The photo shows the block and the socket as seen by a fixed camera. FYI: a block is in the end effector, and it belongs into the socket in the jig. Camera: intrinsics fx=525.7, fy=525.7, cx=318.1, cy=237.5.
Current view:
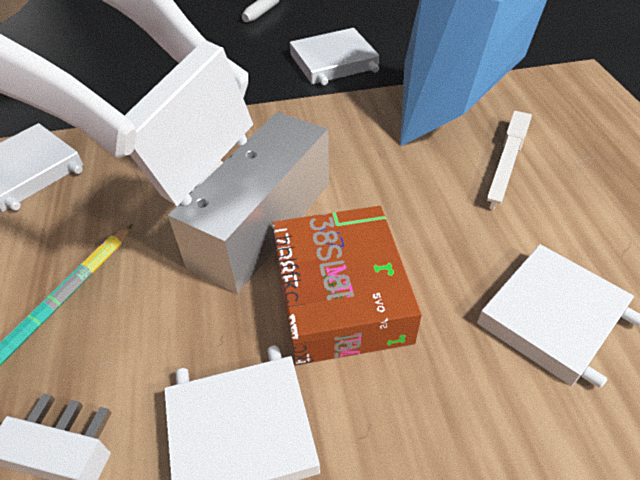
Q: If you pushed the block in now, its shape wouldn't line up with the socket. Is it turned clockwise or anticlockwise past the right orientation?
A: It's turned clockwise past it.

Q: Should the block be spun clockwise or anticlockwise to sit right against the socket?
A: anticlockwise

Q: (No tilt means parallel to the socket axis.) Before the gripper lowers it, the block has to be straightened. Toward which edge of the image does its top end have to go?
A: Right

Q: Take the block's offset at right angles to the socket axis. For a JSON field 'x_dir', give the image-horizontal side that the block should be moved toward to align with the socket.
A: right

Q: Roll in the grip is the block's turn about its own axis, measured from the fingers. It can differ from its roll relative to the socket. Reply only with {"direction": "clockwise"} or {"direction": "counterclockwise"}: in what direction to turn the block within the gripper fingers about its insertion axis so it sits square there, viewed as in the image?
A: {"direction": "counterclockwise"}

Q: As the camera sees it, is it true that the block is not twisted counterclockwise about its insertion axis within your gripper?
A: Yes

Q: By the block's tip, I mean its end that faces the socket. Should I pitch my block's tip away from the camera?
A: No.
